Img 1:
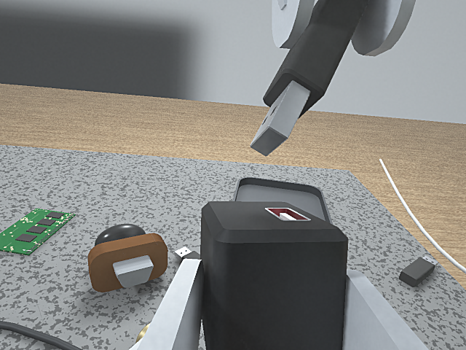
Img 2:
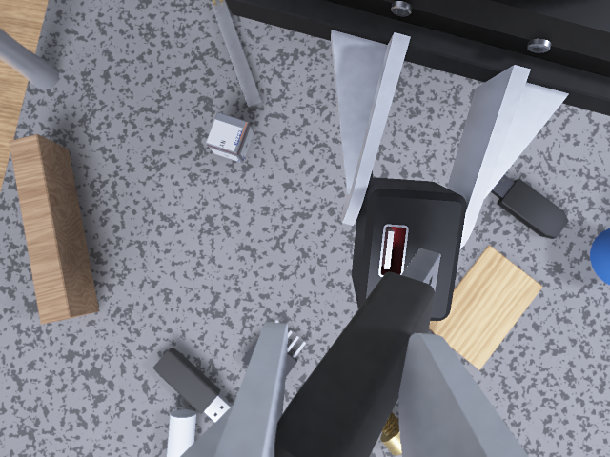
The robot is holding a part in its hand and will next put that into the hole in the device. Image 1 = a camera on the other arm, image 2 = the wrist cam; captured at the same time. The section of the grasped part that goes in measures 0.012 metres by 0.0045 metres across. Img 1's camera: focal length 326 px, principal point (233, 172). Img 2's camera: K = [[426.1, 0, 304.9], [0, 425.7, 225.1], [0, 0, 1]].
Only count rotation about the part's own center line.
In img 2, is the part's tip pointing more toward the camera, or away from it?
Away
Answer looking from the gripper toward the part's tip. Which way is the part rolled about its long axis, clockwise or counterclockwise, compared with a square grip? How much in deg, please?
Counterclockwise, 5°
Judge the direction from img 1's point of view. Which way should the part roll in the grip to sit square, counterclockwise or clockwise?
Counterclockwise
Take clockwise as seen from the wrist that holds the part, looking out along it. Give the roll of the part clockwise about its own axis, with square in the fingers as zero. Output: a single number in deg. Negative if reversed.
-5
